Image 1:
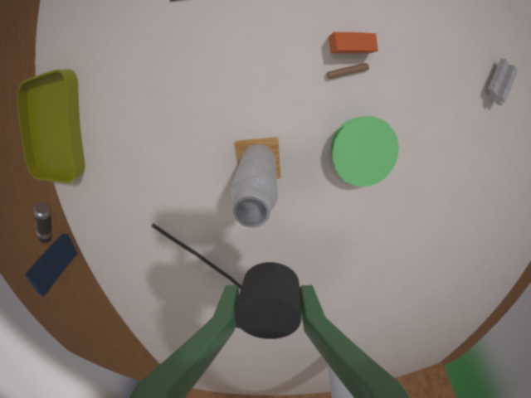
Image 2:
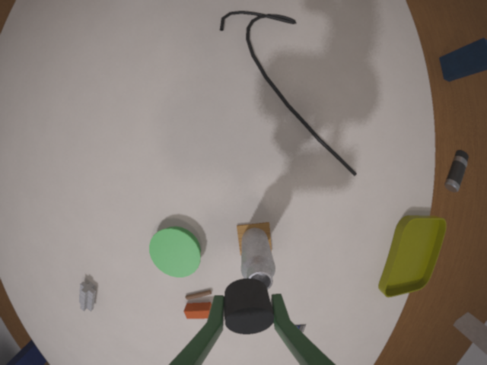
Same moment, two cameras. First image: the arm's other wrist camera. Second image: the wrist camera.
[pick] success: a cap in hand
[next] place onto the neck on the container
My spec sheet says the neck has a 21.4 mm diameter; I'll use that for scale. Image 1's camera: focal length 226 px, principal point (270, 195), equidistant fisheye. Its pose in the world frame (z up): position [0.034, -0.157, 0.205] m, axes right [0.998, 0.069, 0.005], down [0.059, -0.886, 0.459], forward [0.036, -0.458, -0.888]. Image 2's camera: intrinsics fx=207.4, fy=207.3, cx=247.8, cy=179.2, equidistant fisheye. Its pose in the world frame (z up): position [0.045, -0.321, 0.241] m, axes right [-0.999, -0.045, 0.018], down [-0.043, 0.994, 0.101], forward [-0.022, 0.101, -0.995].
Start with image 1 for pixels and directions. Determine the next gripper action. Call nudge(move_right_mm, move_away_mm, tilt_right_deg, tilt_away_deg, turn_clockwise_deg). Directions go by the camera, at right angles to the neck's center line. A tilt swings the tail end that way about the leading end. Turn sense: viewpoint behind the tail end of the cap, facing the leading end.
nudge(-12.1, -16.6, 5, 9, 0)
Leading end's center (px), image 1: (271, 284)
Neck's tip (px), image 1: (251, 212)
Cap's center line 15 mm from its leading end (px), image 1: (268, 306)
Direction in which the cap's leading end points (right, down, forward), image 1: [0.07, -0.31, 0.95]
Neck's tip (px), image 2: (259, 282)
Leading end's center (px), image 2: (246, 293)
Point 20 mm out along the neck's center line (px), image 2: (261, 297)
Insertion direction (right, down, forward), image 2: [-0.02, -0.10, 0.99]
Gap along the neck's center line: 37 mm
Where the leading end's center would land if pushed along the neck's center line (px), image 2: (245, 264)
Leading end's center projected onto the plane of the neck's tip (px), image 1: (270, 237)
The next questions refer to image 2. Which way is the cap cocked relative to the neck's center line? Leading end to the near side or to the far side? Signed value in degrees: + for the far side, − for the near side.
-10
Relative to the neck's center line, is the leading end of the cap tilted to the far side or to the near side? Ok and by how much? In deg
10° to the near side
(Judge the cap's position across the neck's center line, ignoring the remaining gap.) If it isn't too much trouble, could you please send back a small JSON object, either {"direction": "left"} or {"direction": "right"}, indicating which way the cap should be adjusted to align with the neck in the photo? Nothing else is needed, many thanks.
{"direction": "right"}
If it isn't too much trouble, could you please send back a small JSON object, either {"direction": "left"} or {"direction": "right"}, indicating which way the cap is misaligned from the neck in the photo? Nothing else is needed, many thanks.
{"direction": "left"}
